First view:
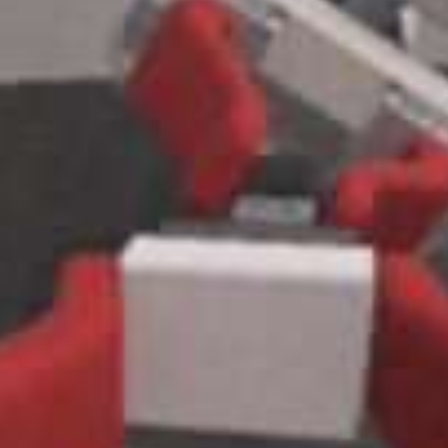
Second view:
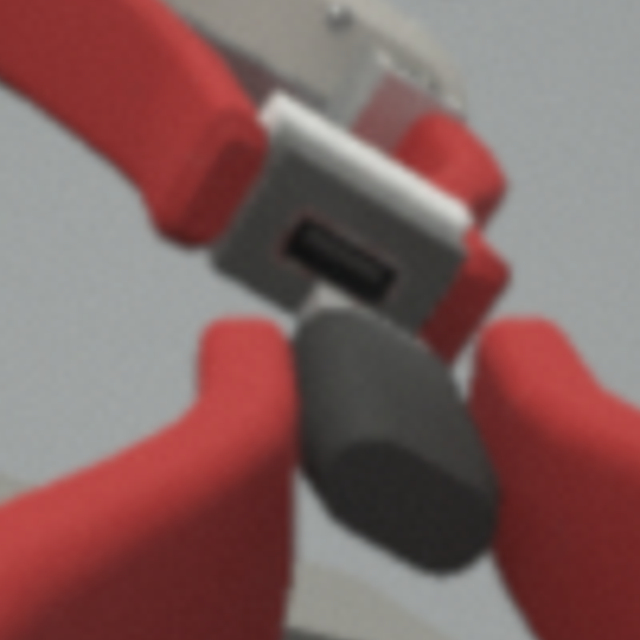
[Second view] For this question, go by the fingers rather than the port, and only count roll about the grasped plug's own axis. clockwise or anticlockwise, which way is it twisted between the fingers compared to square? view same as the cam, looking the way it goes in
clockwise

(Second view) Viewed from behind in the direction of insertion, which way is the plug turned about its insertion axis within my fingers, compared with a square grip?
Clockwise
